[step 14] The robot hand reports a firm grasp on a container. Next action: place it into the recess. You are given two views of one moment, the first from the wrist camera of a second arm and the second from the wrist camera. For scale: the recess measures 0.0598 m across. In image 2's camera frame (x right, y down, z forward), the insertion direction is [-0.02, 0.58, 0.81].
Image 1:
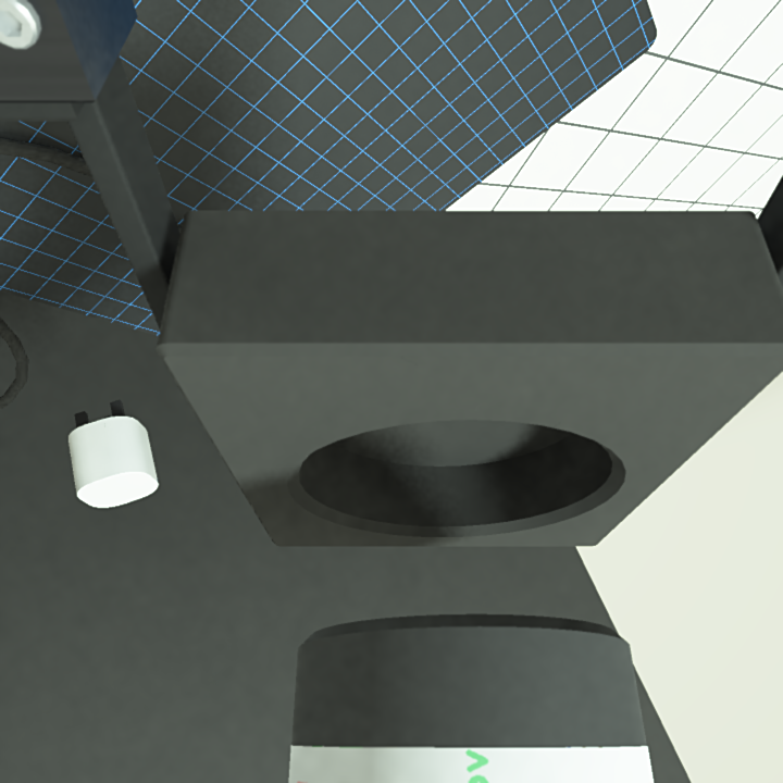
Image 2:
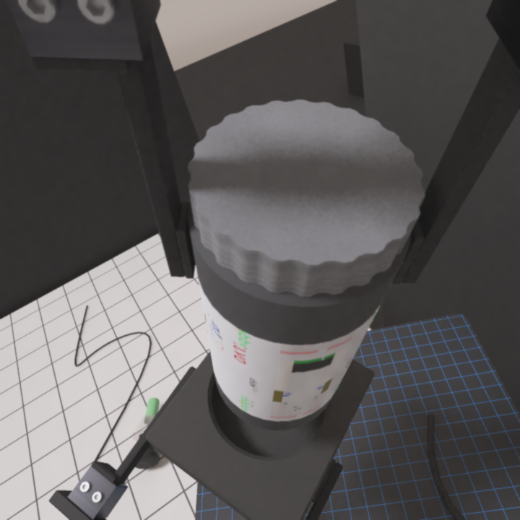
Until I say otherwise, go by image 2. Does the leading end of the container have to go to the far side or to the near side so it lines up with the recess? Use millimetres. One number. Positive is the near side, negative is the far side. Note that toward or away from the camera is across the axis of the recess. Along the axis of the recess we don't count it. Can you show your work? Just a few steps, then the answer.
Image 2: leading end at [276, 367], recess at [269, 393]
Image 1: leading end at [459, 639], recess at [453, 492]
Let g be the gap along the axis, d the offset away from image 2's camera, and s the offset to the right in image 2
s ≈ 1.4 mm
In image 2 it looks 11.8 mm out along the axis: 0.31 g + 0.95 d - 0.01 s = 11.8
In image 1 it looks 26.1 mm out along the axis: 0.94 g + 0.32 d + 0.1 s = 26.1
Solving: g = 26.3 mm, d = 3.9 mm
Final answer: 3.9
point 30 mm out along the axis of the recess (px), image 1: [461, 659]
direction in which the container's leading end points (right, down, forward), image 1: [0.00, -0.88, 0.48]
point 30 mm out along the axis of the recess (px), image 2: [272, 371]
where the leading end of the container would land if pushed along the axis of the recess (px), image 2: [273, 386]
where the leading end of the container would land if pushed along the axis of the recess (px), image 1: [452, 498]
